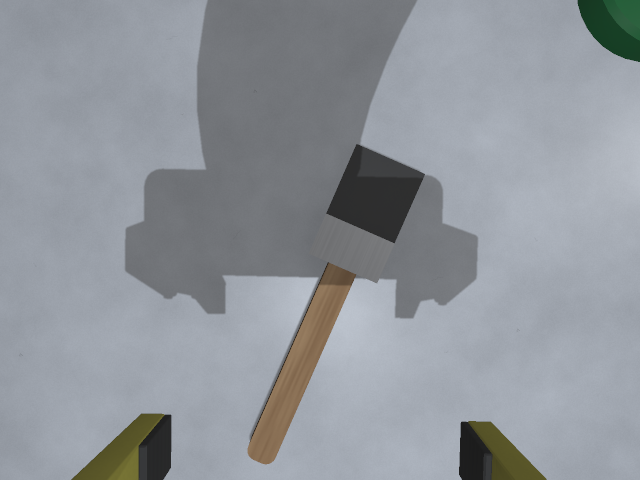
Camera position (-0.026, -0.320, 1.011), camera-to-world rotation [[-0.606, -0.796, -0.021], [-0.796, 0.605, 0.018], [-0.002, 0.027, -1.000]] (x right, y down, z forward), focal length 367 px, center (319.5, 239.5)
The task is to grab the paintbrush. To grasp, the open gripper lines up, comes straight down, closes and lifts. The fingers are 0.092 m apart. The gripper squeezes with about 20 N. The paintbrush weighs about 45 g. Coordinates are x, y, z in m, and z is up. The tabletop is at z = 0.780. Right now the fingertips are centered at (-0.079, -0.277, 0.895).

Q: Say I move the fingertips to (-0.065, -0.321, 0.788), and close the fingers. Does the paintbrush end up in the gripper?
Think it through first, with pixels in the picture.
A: Open fingertips: (284, 279) and (436, 282)
Their height above the table: 0.008 m
Way in: clear.
The fingers overlap it by 0.005 m from their tips.
Width at the pads: 0.038 m
Once gripped, the pads press on it about 10° from head-on.
Weight: about 45 g
Center of mass: (337, 278), 0.006 m horizontally from the middle of where it's gripped
The pads can hold that.
Answer: Yes
